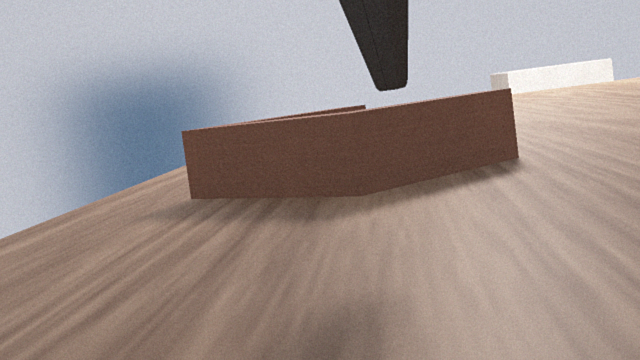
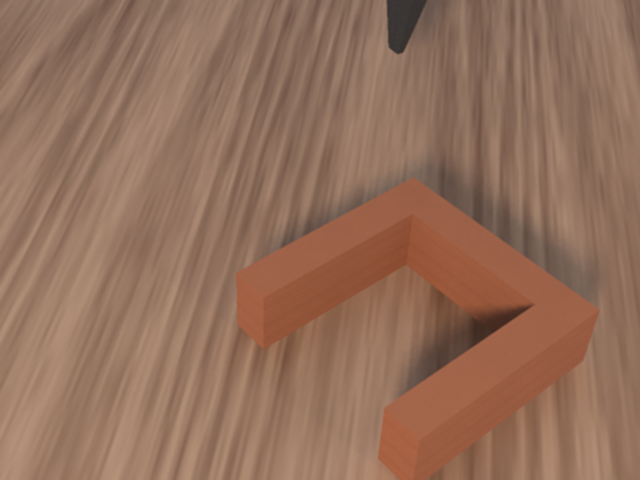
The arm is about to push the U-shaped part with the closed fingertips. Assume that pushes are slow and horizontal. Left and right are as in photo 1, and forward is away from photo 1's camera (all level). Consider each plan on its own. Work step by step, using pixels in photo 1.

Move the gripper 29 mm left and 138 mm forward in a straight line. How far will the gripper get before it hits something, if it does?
Path of the gripper's tip: [392, 89] to [302, 99]
Height above the table: 42 mm to 42 mm
Nothing is in the way.
Answer: All the way

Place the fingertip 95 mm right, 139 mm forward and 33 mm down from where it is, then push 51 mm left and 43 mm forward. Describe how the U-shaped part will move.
Center of mass: [331, 147]
Path: [592, 138] to [463, 147]
Looking along the push, its line passes 44 mm right of the center of mass.
Pushing on the right turns it counterclockwise.
Answer: It slides, and turns counterclockwise by about 10° (seen from above).

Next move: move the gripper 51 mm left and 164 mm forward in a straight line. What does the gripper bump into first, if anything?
Path of the gripper's tip: [392, 89] to [257, 105]
Height above the table: 42 mm to 42 mm
Nothing is in the way.
Answer: Nothing

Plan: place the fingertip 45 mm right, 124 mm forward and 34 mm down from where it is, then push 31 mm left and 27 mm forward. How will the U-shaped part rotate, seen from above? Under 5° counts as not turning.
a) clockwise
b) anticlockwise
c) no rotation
Center of mass: [331, 147]
Path: [485, 157] to [406, 162]
The line of the push goes through the center of mass.
That leaves almost no lever to turn it.
Answer: c

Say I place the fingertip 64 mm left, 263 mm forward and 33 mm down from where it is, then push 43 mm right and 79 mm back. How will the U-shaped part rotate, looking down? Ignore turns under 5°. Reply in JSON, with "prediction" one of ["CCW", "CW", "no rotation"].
Center of mass: [331, 147]
Path: [253, 164] to [329, 164]
The line of the push goes through the center of mass.
That leaves almost no lever to turn it.
Answer: {"prediction": "no rotation"}

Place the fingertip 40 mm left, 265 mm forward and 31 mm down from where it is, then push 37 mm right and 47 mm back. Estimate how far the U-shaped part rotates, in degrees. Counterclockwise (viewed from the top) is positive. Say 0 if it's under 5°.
Center of mass: [331, 147]
Path: [295, 153] to [362, 150]
Looking along the push, its line passes 36 mm left of the center of mass.
Pushing on the left turns it clockwise.
Answer: -18
